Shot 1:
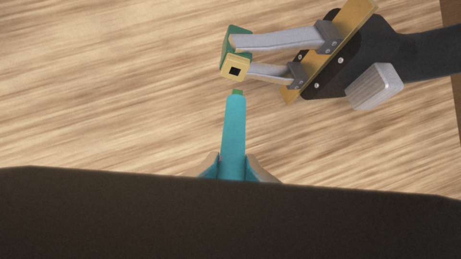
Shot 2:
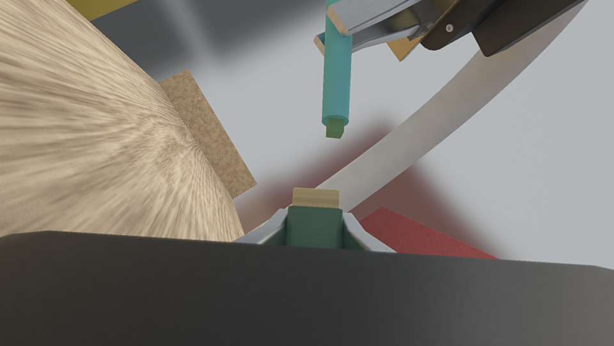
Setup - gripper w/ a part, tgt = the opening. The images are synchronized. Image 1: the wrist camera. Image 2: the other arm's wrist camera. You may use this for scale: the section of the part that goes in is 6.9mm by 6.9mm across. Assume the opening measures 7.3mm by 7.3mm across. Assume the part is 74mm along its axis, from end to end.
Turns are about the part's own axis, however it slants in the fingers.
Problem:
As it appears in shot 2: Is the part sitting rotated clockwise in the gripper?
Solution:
no
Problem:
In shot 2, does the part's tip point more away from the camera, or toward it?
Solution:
toward
